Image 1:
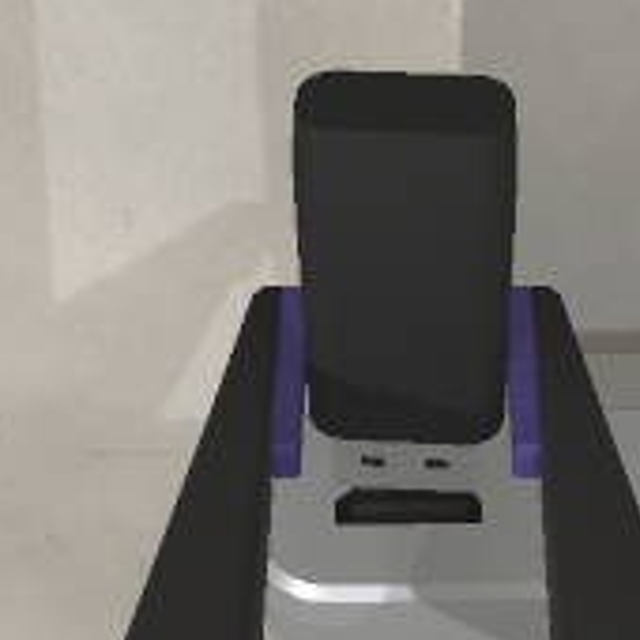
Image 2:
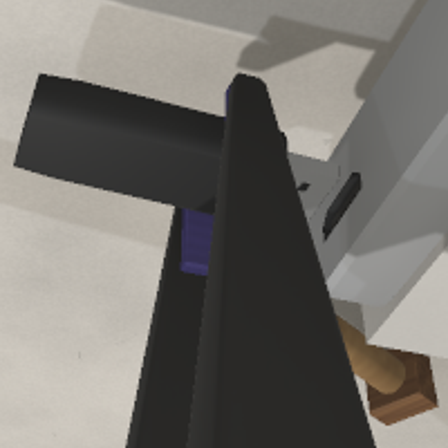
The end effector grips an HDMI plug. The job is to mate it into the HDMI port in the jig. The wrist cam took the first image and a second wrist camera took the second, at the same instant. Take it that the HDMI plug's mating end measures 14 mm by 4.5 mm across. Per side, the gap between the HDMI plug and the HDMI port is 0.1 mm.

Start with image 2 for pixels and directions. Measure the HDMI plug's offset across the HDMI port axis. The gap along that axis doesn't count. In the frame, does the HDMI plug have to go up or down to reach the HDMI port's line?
It has to go down in the frame.
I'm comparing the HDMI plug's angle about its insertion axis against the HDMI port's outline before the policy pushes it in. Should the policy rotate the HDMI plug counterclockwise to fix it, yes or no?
Yes.
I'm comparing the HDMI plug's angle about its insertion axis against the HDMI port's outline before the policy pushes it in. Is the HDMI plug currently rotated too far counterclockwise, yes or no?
No.
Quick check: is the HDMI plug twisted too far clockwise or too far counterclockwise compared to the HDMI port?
clockwise
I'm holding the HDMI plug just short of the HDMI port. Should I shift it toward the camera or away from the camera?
I should shift it toward the camera.
